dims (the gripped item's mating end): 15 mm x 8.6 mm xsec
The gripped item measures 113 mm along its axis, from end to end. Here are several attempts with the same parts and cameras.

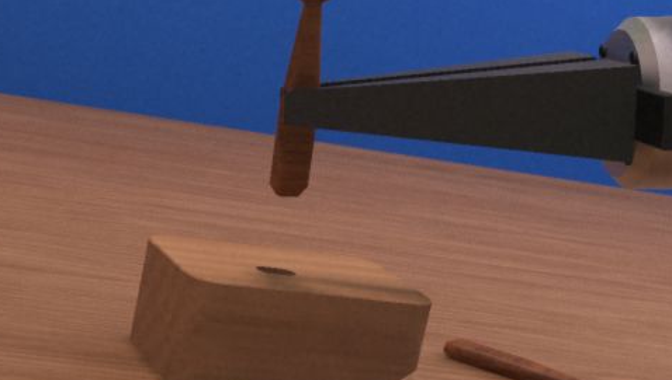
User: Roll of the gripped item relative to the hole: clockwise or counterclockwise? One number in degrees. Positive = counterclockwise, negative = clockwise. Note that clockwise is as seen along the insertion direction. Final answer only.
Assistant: +3

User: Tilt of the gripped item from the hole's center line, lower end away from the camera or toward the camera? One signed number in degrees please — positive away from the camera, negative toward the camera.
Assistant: +6

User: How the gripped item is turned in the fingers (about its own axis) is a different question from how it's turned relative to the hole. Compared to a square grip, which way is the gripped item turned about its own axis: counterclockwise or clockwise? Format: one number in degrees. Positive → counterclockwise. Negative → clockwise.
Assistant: +19

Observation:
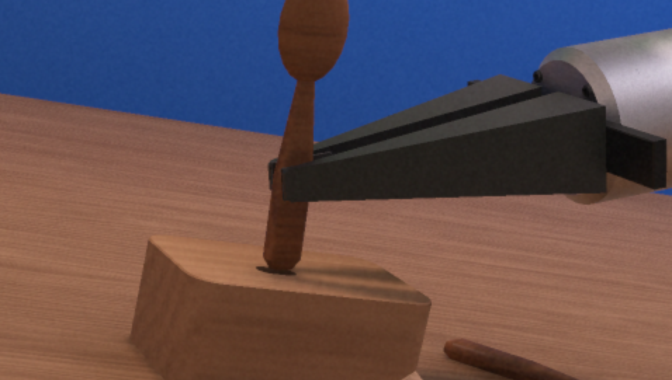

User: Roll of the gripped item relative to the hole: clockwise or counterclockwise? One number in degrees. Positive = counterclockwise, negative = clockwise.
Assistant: +2

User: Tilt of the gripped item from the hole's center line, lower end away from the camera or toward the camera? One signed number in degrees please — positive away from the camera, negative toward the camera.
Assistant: +3

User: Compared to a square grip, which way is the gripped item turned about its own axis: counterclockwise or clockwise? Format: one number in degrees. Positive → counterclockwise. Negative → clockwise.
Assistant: 0

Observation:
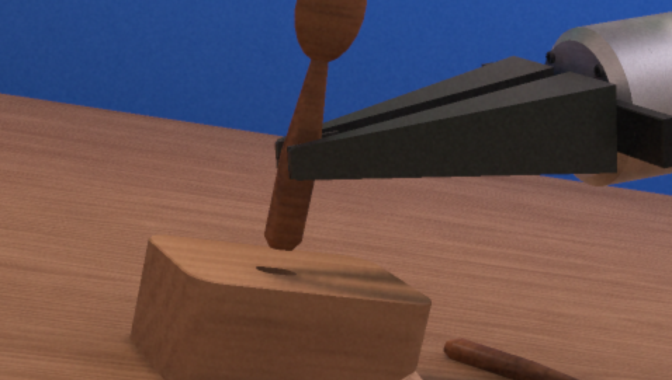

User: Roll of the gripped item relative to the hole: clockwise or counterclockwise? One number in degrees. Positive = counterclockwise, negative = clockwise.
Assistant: 0

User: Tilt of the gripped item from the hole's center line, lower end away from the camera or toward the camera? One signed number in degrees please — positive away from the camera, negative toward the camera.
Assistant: 0

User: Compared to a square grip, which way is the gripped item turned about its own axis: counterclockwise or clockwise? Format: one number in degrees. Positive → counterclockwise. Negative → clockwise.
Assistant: 0

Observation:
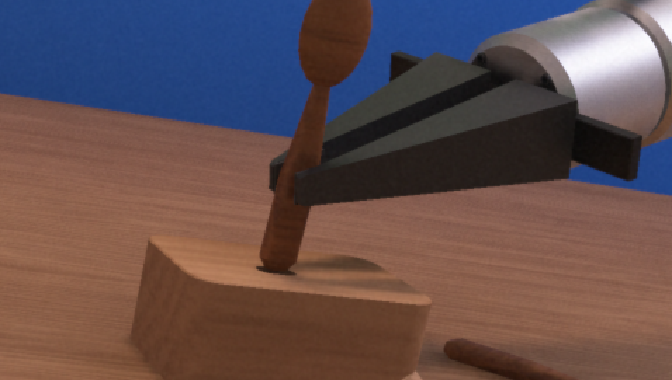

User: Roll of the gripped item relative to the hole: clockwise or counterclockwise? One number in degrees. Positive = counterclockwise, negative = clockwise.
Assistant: +2

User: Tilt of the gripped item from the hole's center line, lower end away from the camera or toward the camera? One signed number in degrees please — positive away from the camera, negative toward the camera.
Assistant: +3

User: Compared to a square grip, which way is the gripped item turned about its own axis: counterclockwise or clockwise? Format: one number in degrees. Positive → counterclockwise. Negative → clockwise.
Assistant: -19

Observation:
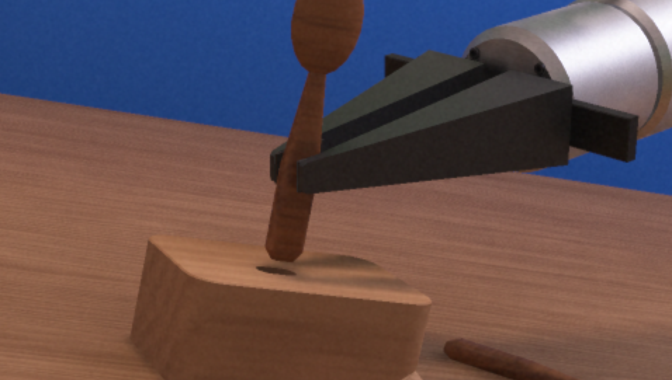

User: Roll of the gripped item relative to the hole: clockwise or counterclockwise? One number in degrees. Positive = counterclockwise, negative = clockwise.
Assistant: -3

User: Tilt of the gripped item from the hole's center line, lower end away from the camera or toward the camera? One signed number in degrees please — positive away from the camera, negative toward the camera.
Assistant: -1

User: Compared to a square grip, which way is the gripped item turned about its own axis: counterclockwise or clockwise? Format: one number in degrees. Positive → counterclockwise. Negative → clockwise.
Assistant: -24

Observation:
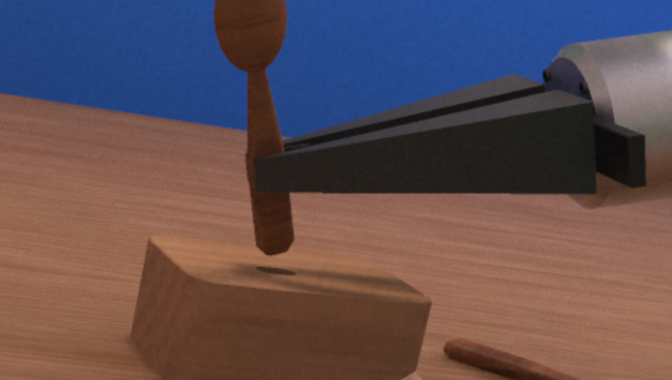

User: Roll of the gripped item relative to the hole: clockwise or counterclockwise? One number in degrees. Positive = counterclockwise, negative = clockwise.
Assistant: +2

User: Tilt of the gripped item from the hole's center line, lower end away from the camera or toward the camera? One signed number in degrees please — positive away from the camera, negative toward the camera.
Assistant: +13

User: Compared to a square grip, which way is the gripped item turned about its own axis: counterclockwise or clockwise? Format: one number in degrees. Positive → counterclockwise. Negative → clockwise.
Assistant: +9

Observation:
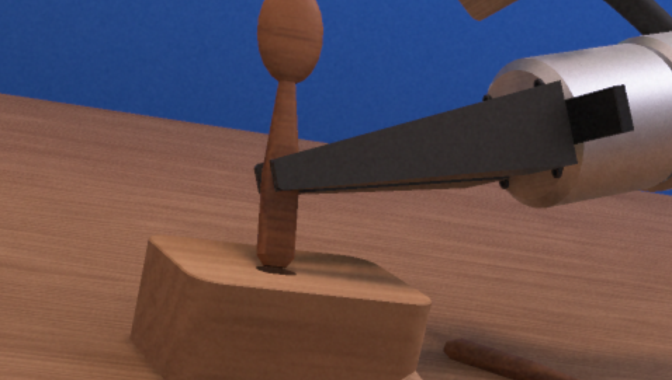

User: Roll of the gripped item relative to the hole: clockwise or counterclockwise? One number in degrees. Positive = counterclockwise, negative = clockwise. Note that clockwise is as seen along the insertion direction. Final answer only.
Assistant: -1

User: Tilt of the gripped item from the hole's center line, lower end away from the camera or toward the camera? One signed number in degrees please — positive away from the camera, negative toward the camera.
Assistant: -20

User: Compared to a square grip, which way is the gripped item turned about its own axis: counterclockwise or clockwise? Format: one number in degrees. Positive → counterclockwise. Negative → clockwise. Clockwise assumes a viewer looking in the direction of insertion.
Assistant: -5

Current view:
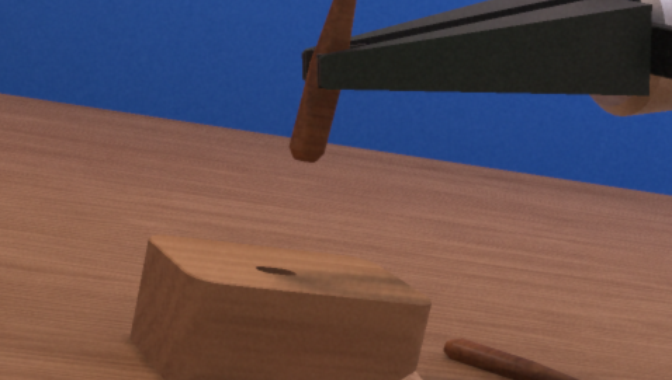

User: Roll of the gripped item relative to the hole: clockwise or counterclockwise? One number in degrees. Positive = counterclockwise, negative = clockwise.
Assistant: +18

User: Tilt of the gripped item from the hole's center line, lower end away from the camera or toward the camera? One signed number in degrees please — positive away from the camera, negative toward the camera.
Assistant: -1

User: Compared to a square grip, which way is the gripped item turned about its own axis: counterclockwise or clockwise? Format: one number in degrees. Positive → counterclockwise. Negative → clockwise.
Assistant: +18
